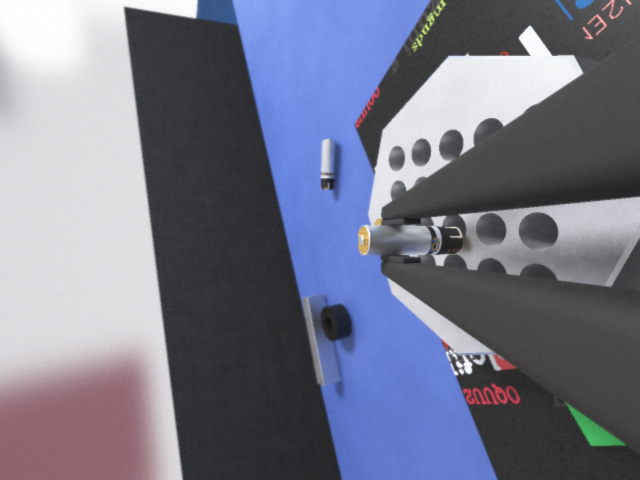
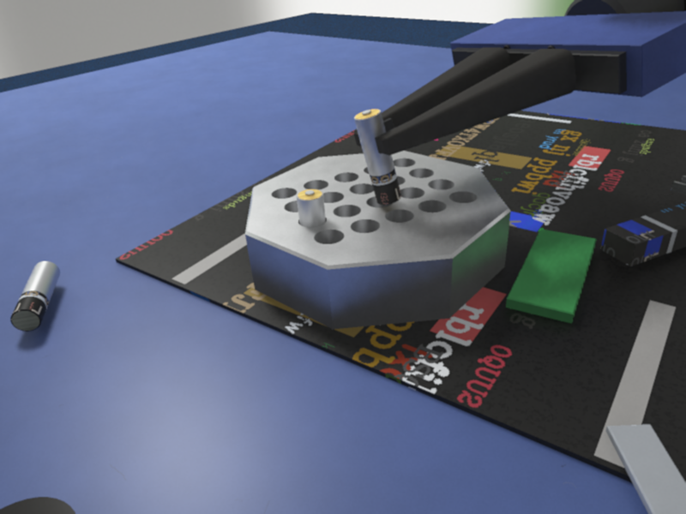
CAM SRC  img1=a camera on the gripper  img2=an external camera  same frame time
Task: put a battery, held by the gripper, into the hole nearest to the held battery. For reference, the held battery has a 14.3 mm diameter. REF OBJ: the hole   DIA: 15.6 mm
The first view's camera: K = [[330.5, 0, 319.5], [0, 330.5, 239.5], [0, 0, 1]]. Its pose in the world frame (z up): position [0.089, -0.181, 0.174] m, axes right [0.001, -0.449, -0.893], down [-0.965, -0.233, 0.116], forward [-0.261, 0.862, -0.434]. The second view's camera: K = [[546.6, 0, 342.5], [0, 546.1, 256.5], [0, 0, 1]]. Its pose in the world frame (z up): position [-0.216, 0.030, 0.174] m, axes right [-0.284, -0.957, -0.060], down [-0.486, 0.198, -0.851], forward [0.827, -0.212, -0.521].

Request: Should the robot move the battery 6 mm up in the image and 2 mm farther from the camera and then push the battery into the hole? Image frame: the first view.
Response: Not yet. Swing the battery's tail end 8° down in the image and 10° closer to the camera, pivoting on its leading end. Then make that move, and guide it straight in.
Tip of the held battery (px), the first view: (454, 240)
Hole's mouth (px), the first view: (453, 228)
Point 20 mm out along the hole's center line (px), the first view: (424, 232)
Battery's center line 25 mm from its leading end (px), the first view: (410, 240)
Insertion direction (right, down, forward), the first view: [0.89, -0.12, 0.43]
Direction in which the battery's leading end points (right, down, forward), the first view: [0.96, 0.00, 0.27]
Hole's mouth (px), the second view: (379, 201)
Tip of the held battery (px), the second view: (389, 199)
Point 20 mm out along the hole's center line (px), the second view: (379, 168)
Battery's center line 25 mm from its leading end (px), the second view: (378, 158)
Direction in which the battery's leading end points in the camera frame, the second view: [0.27, 0.83, 0.49]
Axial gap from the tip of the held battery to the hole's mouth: 3 mm
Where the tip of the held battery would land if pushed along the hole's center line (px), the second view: (389, 204)
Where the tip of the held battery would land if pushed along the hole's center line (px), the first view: (458, 239)
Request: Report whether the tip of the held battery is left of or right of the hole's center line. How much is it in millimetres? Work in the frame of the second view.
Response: 5 mm right
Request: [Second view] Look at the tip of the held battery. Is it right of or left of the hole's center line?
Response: Right
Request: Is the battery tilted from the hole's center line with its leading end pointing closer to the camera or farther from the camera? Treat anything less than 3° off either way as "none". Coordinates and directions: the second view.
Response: none
